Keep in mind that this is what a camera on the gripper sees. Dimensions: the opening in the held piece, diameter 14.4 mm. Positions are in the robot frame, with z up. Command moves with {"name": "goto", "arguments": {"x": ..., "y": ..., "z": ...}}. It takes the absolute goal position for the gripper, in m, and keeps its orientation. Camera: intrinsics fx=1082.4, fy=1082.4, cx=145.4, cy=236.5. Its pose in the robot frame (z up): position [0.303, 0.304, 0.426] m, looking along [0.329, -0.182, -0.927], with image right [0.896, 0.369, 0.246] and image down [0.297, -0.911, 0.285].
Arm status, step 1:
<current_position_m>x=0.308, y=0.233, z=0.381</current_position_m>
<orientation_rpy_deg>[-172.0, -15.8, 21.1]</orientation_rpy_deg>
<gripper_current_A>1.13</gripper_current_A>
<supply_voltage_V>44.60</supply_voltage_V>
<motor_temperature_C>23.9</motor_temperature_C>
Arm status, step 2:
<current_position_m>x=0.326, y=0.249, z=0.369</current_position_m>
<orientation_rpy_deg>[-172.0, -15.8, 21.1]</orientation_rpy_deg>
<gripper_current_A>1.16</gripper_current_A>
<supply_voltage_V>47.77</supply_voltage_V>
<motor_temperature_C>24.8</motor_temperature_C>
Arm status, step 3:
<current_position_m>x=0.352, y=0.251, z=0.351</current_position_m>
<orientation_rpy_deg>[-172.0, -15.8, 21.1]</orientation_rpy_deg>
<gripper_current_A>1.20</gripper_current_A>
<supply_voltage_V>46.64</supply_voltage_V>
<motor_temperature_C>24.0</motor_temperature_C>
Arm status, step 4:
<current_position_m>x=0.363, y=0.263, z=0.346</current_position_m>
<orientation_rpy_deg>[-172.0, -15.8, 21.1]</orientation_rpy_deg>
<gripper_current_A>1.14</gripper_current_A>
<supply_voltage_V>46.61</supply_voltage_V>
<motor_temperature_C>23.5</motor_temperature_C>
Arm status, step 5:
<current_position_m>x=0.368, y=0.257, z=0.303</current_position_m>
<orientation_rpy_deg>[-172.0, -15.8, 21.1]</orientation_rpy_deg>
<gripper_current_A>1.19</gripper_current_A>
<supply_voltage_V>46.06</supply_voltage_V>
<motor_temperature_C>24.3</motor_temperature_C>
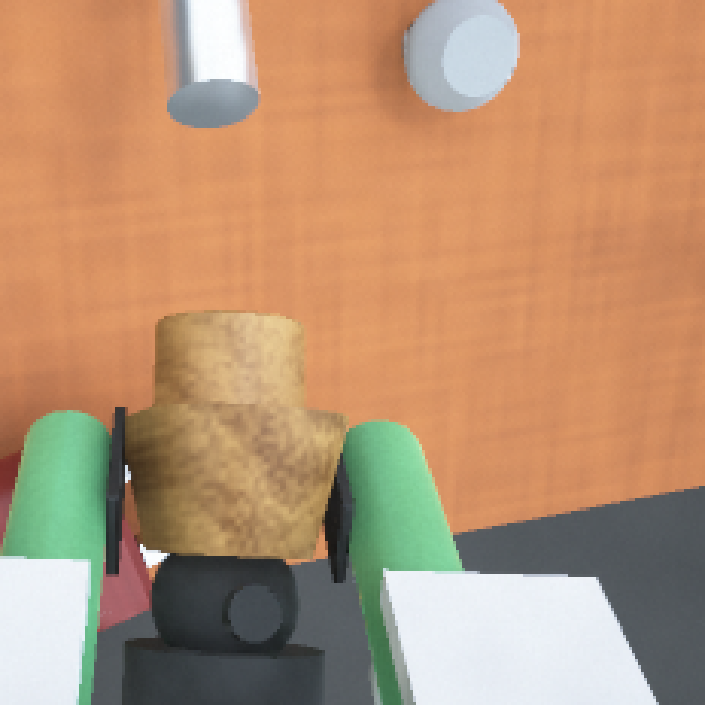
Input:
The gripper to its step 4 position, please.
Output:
{"name": "goto", "arguments": {"x": 0.363, "y": 0.263, "z": 0.346}}
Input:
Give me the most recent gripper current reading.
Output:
1.19 A
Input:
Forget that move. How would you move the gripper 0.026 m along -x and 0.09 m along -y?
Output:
{"name": "goto", "arguments": {"x": 0.342, "y": 0.167, "z": 0.303}}
